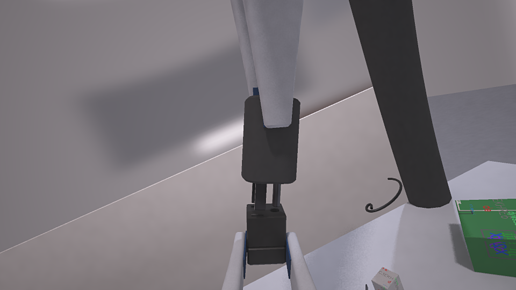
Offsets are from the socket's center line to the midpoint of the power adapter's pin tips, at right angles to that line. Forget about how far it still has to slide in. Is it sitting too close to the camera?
Yes

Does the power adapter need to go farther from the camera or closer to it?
Farther from the camera, by 4 mm.

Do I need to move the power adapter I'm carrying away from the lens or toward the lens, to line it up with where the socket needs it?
I need to move it away from the lens.

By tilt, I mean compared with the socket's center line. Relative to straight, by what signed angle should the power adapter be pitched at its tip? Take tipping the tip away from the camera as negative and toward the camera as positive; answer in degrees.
-5°

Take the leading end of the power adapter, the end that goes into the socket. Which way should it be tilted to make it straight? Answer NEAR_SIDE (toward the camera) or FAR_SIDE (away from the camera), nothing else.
FAR_SIDE

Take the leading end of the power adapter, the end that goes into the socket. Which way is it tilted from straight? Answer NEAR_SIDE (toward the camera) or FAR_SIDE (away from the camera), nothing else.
NEAR_SIDE

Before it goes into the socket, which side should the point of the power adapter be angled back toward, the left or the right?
It should be angled back toward the right.
